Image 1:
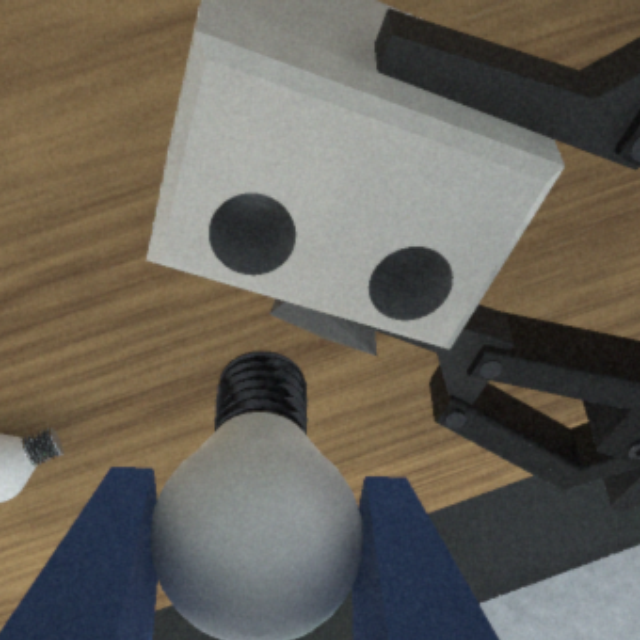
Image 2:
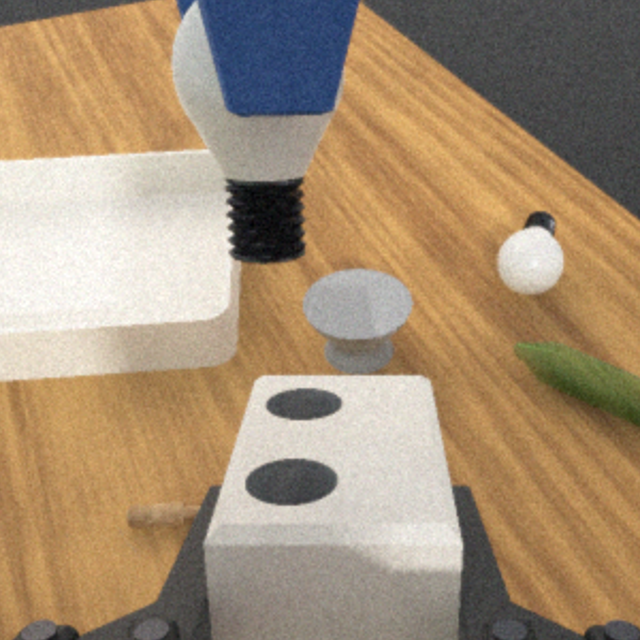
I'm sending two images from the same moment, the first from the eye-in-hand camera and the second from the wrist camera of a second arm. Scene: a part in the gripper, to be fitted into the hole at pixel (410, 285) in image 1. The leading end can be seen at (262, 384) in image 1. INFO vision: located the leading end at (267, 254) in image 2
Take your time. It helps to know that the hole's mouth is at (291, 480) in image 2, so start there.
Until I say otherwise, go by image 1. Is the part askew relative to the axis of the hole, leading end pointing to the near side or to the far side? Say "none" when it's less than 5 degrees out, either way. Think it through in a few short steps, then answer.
If it were straight, the part would be seen about 40° from end-on
It's seen about 40° from end-on
Its tail end leans 40 - 40 = 0°
Answer: none
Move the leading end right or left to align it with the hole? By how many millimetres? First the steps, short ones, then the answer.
Leading end at (262, 384), hole at (410, 285)
Gap along the axis ≈ 31.0 mm
Pushed straight in, it lands at (266, 269)
Its miss has a component of 142.9 px left
Scale that way ≈ 5.62 px/mm
Offset = 142.9 / 5.62 = 25.4 mm
Answer: right, 25.4 mm
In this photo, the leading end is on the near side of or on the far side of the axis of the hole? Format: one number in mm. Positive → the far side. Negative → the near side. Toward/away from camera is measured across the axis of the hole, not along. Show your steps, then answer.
Image 1: leading end at (262, 384), hole at (410, 285)
Image 2: leading end at (267, 254), hole at (291, 480)
Let g be the gap along the axis, d the offset away from image 1's camera, and s the offset to the right in image 1
s ≈ -25.4 mm
In image 1 it looks 9.4 mm out along the axis: 0.56 g + 0.82 d + 0.12 s = 9.4
In image 2 it looks 39.8 mm out along the axis: 0.87 g - 0.17 d - 0.47 s = 39.8
Solving: g = 30.9 mm, d = -5.9 mm
Answer: -5.9
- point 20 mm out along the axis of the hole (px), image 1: (421, 356)
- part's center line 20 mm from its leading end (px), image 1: (258, 479)
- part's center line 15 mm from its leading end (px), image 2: (263, 168)
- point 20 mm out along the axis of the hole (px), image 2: (287, 366)
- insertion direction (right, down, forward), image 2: [0.00, 0.93, 0.37]
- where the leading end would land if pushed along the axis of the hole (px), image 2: (274, 413)
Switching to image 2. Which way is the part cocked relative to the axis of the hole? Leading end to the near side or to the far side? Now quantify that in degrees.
0 degrees
